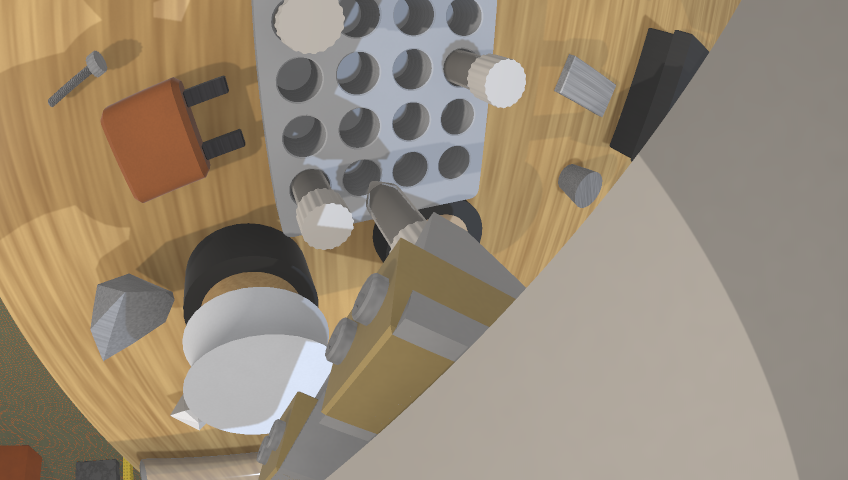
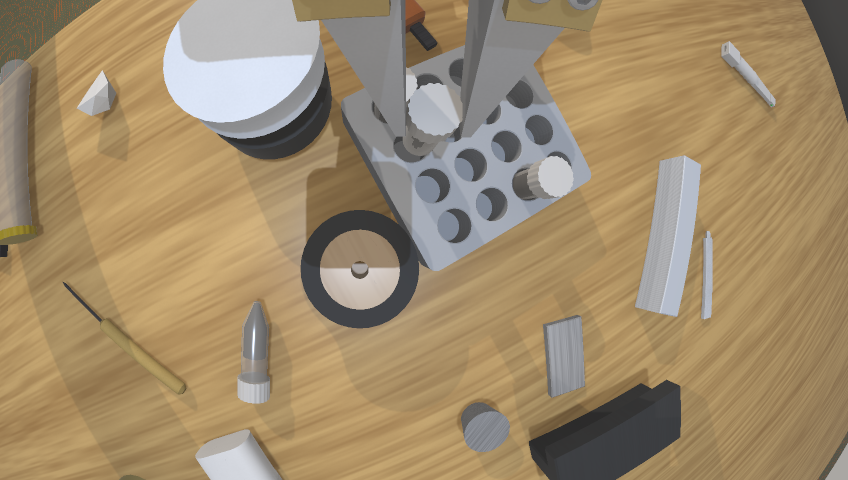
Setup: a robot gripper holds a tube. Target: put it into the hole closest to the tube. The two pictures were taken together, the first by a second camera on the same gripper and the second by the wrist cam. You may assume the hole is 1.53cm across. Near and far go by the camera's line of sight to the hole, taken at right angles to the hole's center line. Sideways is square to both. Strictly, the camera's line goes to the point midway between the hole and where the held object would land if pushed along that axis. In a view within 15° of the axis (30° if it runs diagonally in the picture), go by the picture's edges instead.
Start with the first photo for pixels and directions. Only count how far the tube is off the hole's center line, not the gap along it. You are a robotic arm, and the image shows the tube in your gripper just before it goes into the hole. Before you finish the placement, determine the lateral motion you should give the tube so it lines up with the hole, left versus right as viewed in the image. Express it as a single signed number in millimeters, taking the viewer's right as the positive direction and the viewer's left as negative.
-1.9 mm
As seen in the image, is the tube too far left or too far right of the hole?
Too far right
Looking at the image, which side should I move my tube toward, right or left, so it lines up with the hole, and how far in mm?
Left, 1.9 mm
